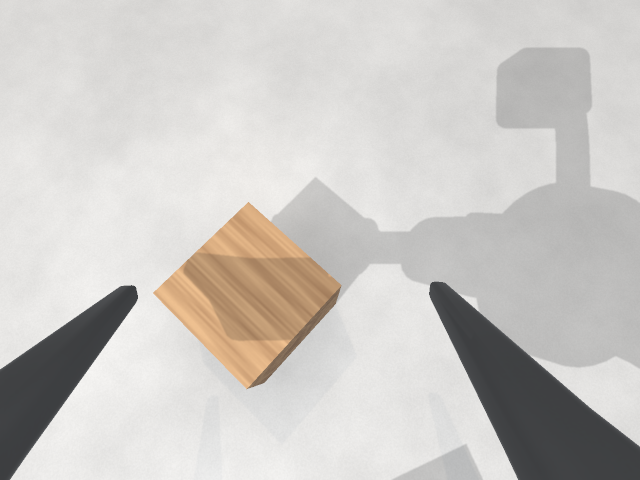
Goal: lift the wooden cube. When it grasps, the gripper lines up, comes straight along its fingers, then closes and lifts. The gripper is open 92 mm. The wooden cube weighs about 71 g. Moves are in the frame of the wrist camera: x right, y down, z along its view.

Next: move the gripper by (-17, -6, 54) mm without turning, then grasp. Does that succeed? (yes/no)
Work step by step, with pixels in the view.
Open fingertips: (154, 262) and (360, 260)
Their height above the table: 22 mm
Way in: clear.
The fingers overlap it by 39 mm from their tips.
Width at the pads: 68 mm
Once gripped, the pads press on it head-on.
Weight: about 71 g
Center of mass: (256, 299)
The pads can hold that.
Answer: yes

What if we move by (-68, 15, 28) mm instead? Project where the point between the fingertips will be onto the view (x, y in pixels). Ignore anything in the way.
(112, 321)

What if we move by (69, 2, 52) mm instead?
(449, 279)

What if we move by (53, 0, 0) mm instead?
(452, 291)

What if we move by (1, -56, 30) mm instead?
(292, 137)

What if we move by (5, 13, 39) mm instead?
(303, 311)

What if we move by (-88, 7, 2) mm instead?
(8, 313)

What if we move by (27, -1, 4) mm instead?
(368, 287)
